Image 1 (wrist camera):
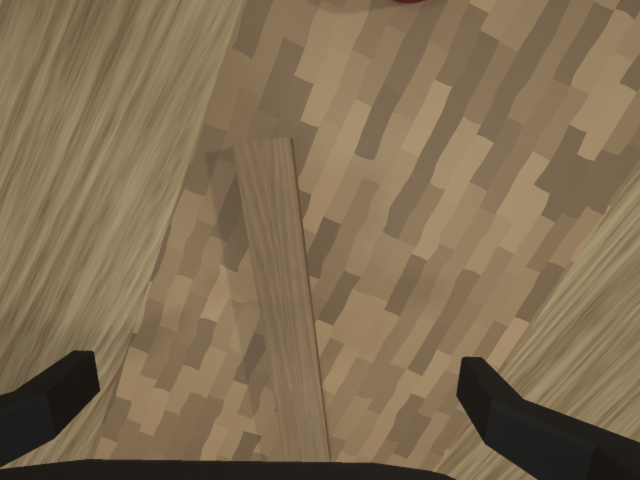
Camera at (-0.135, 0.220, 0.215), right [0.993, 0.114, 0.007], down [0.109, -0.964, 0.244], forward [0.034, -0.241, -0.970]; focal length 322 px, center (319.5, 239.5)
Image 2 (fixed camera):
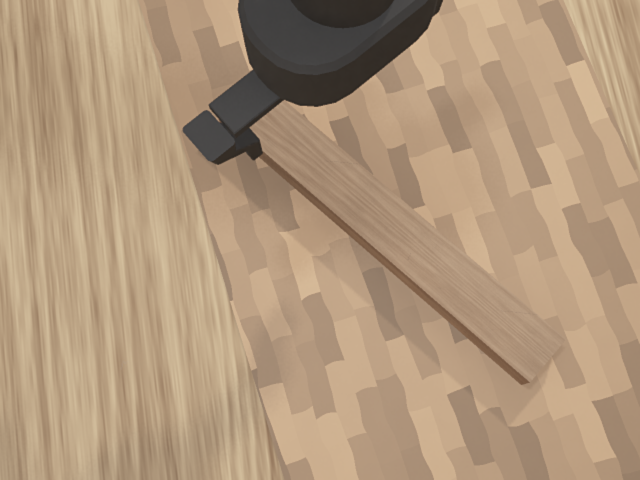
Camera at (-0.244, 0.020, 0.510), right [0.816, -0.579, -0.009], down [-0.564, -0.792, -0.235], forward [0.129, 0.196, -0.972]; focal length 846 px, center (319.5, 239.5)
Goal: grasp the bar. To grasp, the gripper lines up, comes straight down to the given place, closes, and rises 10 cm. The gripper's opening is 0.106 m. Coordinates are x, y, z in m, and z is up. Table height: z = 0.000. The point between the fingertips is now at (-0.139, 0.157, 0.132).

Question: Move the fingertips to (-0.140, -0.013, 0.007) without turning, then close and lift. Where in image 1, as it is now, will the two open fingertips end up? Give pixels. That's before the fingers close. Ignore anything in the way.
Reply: (211, 456) and (344, 457)

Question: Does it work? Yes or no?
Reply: Yes

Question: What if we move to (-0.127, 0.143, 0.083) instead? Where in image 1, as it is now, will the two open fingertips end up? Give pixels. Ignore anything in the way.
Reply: (199, 333) and (432, 337)

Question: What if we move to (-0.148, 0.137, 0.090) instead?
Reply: (144, 346) and (387, 350)
